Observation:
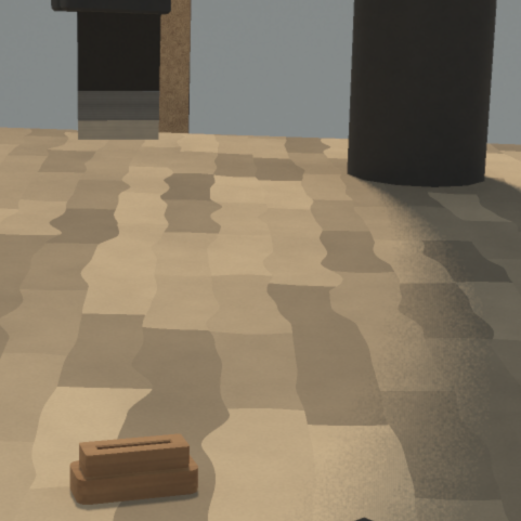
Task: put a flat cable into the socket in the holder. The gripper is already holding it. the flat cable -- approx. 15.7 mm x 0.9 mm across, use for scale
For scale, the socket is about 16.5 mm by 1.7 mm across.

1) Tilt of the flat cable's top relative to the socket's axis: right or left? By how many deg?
0°

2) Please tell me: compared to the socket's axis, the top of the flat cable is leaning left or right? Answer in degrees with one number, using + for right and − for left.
0
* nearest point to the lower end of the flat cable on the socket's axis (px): (136, 128)

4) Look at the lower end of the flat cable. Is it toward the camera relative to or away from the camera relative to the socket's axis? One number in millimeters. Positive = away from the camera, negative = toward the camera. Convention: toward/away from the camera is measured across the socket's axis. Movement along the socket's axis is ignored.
-15.9

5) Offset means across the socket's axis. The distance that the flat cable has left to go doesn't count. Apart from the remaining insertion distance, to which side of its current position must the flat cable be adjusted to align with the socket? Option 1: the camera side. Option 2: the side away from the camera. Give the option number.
2
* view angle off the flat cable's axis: 69°
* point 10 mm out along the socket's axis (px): (134, 401)

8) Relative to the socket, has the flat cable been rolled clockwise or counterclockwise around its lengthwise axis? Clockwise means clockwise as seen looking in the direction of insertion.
clockwise

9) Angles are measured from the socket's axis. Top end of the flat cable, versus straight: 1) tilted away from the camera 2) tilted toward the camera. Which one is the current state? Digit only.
2
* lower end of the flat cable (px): (118, 138)
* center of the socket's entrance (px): (134, 444)
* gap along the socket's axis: 70.1 mm
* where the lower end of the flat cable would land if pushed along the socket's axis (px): (116, 471)

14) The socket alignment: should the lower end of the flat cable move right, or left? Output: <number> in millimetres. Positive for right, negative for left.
3.7

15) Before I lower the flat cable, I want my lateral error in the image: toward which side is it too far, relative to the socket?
The left.
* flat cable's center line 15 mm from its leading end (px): (118, 65)
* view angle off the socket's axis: 69°
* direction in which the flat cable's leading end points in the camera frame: [-0.08, 0.89, 0.46]
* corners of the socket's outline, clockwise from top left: (96, 446), (169, 439), (171, 442), (98, 449)
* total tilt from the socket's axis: 13°
